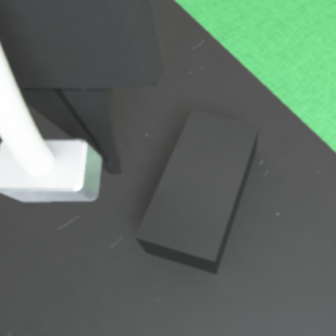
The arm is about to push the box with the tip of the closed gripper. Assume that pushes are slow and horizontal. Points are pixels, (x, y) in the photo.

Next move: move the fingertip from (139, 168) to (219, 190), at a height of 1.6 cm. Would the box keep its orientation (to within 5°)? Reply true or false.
false
